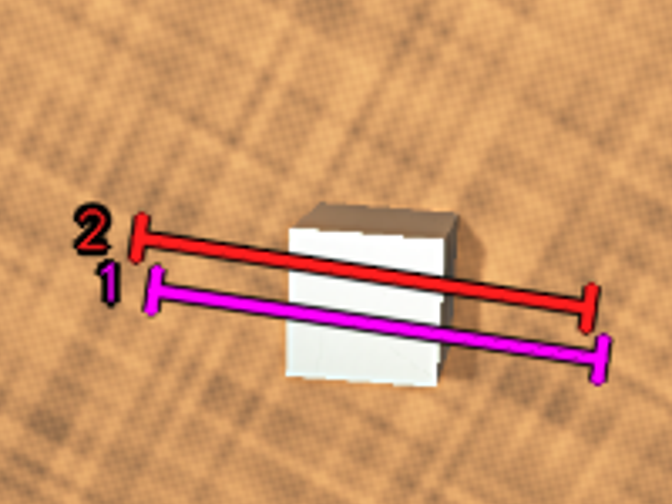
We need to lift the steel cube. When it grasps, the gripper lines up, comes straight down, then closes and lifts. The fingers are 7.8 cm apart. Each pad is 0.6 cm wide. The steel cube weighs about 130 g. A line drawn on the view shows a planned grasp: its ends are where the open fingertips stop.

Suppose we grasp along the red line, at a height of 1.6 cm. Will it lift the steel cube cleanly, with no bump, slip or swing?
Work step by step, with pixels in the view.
Open fingertips: (139, 237) and (588, 308)
Way in: clear.
The fingers overlap it by 0.9 cm from their tips.
Width at the pads: 2.5 cm
Once gripped, the pads press on it about 5° from head-on.
Weight: about 130 g
Center of mass: (376, 291), 0.4 cm horizontally from the middle of where it's gripped
The pads can hold that.
Answer: Yes.
